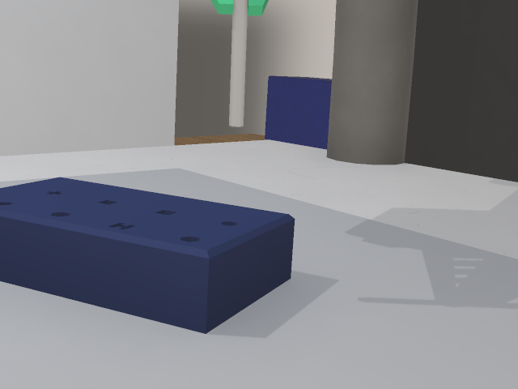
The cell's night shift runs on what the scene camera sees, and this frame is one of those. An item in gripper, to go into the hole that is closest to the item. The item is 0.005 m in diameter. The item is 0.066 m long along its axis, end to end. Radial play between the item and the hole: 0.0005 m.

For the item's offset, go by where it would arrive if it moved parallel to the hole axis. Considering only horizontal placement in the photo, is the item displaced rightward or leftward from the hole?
It's displaced rightward.
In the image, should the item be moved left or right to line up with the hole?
Left
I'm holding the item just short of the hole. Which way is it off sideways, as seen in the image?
Right.
